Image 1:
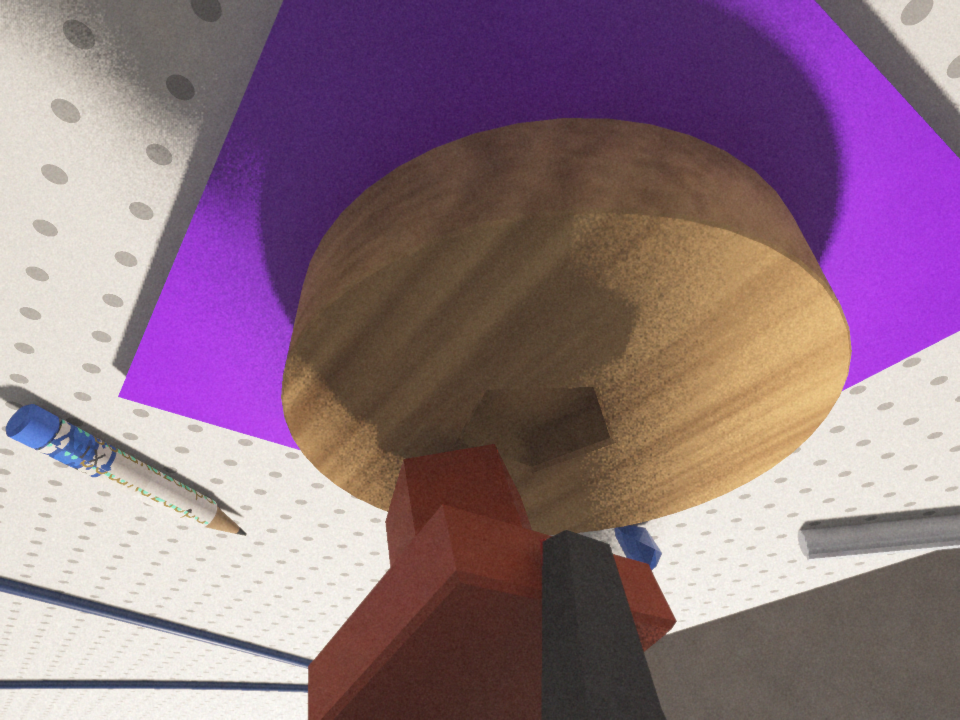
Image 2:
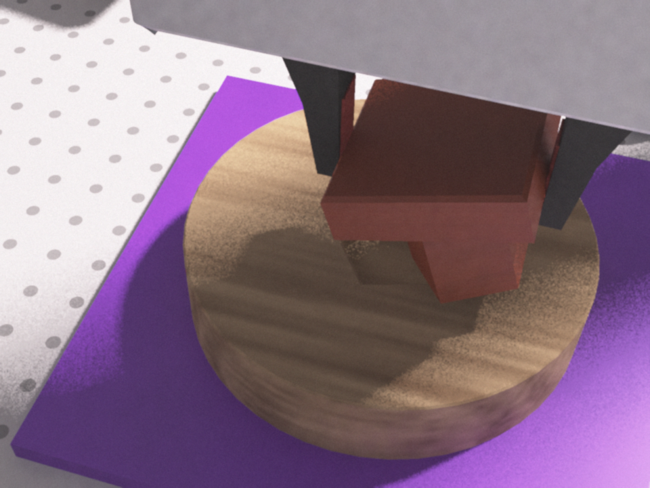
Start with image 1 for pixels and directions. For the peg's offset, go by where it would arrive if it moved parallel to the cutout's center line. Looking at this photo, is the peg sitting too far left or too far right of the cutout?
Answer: It's sitting too far left.
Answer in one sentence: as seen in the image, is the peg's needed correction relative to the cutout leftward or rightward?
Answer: Its needed correction is rightward.
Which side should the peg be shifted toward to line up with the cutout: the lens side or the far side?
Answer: the lens side
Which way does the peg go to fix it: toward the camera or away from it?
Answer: Toward the camera, 12 mm.
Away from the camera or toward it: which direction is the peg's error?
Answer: Away from the camera.
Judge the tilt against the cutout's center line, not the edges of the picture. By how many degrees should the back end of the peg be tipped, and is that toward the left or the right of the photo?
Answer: 11°, toward the left.
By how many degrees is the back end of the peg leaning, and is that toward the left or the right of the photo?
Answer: 11°, toward the right.
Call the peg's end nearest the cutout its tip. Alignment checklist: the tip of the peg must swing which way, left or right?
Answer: right
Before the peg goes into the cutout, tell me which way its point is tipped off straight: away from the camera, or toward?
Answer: Away
